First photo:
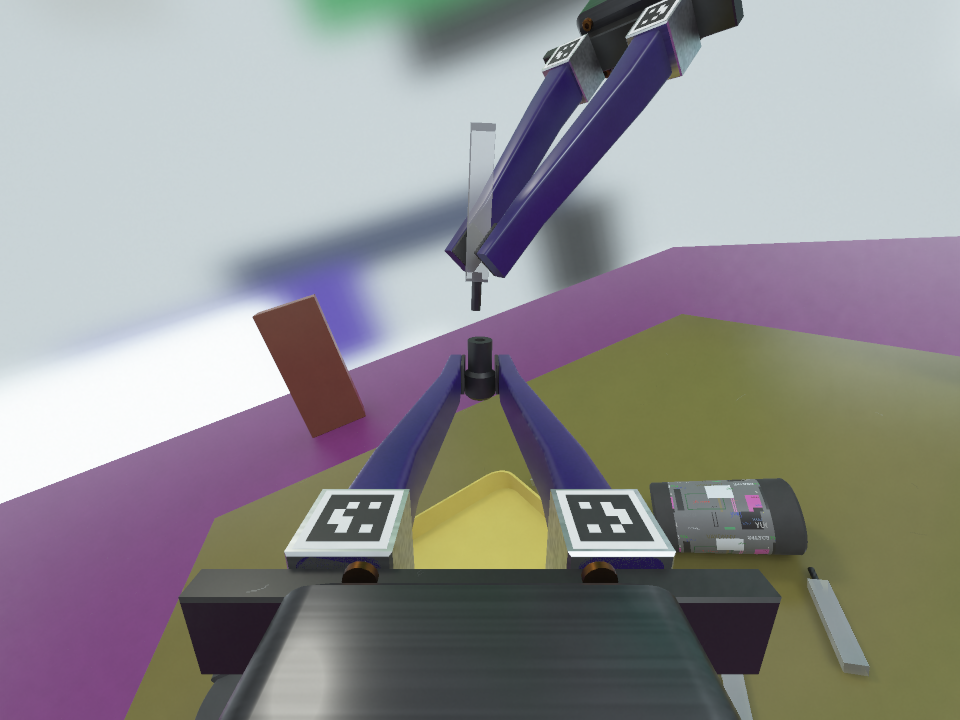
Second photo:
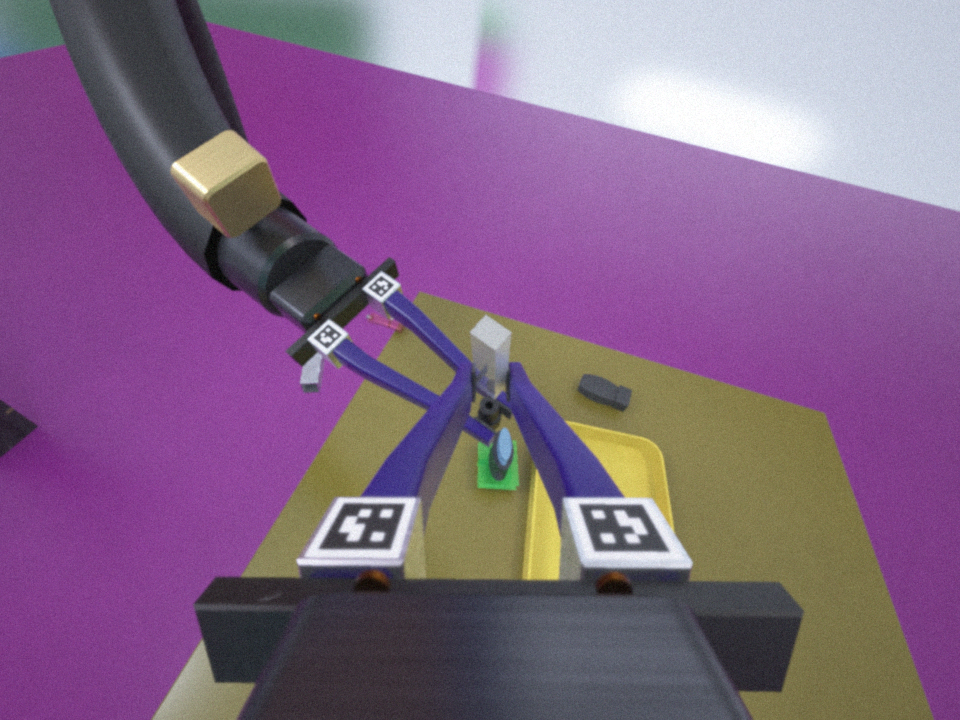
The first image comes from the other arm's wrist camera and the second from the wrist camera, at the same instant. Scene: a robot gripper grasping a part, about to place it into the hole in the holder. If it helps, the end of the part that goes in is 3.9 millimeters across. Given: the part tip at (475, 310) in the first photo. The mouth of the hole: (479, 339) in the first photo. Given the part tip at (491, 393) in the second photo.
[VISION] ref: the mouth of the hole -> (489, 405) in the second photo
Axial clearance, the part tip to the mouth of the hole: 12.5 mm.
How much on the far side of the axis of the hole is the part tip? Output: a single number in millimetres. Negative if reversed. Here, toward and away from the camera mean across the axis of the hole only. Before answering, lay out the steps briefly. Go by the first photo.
The first photo: tip at (475, 310), hole at (479, 339)
The second photo: tip at (491, 393), hole at (489, 405)
Let g be the gap along the axis, d the offset away from the first photo's camera, and s the offset to the right in the first photo
s ≈ -1.8 mm
In the first photo it looks 12.0 mm out along the axis: 0.96 g + 0.28 d = 12.0
In the second photo it looks 1.0 mm across the axis (right is positive): 0.79 d - 0.62 s = 1.0
Solving: g = 12.5 mm, d = -0.1 mm
Answer: -0.1

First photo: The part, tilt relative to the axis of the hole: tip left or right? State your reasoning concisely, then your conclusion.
Tip at (475, 310)
50 mm back along its center line: (481, 175)
If it were straight, that would be at (475, 174)
The difference has a component of 6.3 px right
At about 2.74 px/mm, that's 6.3 / 2.74 = 2.3 mm
Its tail end leans asin(2.3 / 50) = 3° that way, so its tip points left
Answer: left

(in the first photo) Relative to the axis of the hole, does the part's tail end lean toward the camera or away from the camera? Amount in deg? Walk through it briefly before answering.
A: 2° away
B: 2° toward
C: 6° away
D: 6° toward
If it were straight, the part would be seen about 78° from end-on
It's seen about 80° from end-on
Its tail end leans 80 - 78 = 2° away from the camera, so its tip points toward the camera
Answer: A
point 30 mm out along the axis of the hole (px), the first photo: (479, 265)
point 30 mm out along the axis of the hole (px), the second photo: (488, 382)
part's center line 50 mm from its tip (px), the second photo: (490, 351)
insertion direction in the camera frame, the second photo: [0.03, 0.45, 0.89]
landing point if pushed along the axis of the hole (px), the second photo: (491, 402)
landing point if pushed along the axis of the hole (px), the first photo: (475, 339)
